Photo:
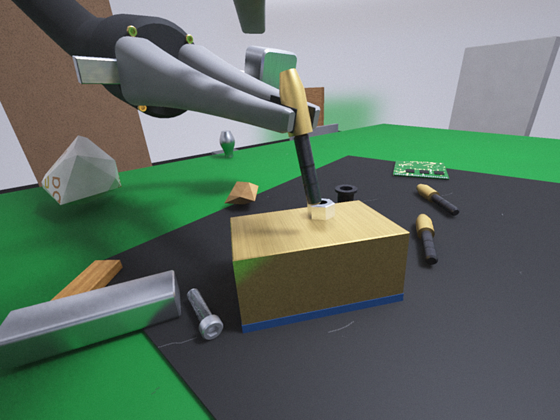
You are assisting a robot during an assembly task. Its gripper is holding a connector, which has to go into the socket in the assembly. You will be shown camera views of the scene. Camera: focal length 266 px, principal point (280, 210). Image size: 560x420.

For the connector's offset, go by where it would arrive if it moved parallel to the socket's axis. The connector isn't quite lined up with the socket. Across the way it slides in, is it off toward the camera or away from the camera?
toward
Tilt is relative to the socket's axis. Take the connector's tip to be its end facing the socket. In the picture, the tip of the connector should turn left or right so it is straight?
left
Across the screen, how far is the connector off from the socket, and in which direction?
2.8 mm to the left
